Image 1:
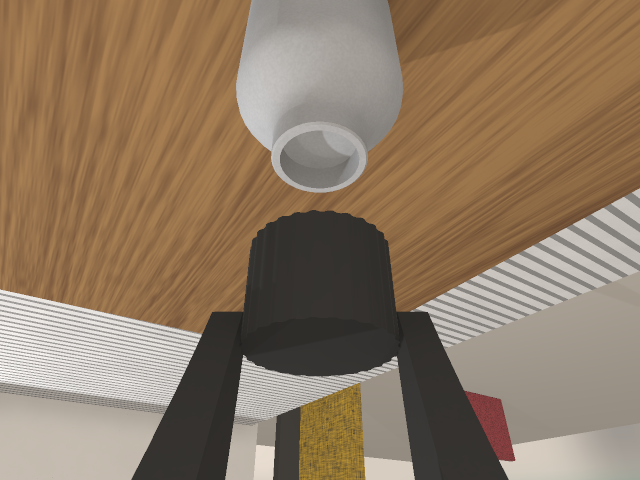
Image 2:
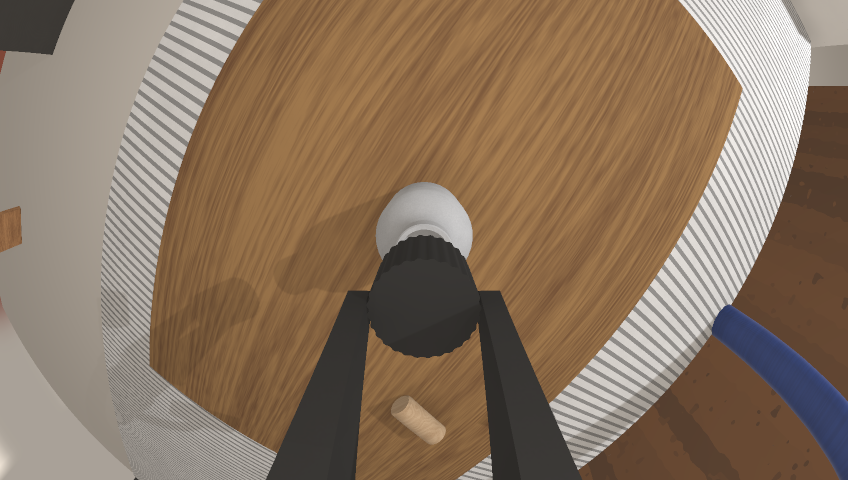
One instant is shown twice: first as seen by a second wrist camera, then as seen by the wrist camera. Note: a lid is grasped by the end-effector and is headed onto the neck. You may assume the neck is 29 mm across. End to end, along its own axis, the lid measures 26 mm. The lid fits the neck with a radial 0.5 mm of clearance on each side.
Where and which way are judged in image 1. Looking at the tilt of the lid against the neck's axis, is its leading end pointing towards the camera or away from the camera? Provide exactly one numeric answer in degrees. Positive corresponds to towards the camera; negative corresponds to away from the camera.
0
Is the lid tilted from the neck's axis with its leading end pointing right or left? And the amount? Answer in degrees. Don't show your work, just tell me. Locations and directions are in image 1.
0°
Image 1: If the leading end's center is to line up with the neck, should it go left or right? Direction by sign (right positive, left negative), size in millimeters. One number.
-0.1
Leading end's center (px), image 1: (319, 253)
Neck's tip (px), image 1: (319, 161)
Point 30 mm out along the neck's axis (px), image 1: (319, 244)
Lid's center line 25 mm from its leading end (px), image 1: (320, 347)
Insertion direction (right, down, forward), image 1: [0.00, -0.82, 0.57]
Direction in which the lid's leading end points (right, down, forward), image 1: [0.00, -0.81, 0.58]
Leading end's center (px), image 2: (424, 279)
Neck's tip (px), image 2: (424, 253)
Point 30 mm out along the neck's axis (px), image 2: (424, 277)
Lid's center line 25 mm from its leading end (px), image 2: (423, 311)
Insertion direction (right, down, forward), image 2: [0.00, -0.27, 0.96]
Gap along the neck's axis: 32.7 mm
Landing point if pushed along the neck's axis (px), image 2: (424, 252)
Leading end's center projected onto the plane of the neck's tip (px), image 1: (319, 162)
